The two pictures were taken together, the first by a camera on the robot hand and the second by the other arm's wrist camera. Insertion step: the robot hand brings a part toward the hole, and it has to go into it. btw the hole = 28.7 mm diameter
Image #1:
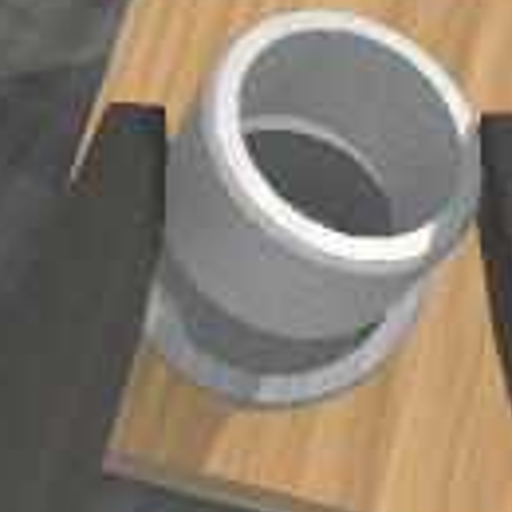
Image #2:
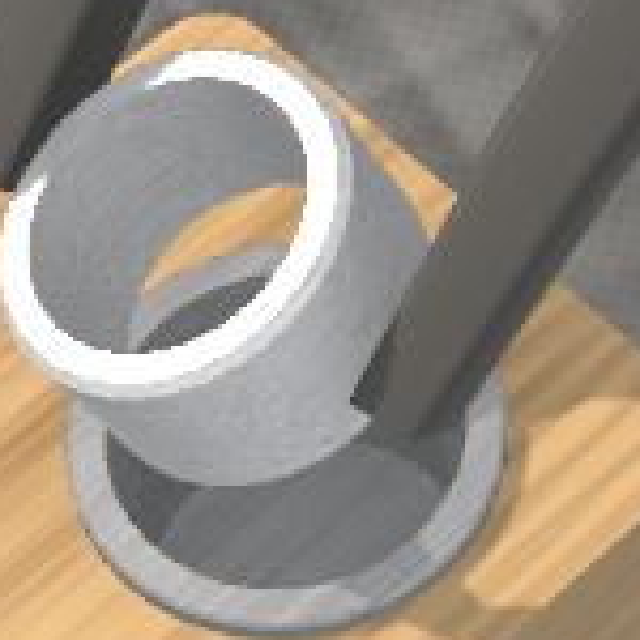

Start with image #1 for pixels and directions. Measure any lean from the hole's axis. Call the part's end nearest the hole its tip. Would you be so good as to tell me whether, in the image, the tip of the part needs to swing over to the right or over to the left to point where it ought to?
It needs to swing 14° over to the right.
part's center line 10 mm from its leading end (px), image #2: (201, 251)
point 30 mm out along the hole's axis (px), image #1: (305, 168)
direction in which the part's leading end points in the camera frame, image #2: [0.39, 0.42, 0.82]
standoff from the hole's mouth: 16.5 mm
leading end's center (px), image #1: (293, 209)
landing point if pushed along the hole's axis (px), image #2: (282, 425)

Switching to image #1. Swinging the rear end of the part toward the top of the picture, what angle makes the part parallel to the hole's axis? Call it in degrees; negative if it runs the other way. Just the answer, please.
-12

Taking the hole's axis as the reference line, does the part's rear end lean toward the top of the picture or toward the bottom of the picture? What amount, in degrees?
up, 12°
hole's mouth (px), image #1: (277, 249)
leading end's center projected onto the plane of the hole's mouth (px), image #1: (279, 249)
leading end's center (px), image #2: (261, 314)
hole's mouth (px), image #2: (284, 426)
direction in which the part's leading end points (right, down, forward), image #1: [-0.38, 0.46, 0.80]
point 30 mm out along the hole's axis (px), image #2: (243, 213)

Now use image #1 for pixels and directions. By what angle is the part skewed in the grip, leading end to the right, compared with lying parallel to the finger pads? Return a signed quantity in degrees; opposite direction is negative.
-21
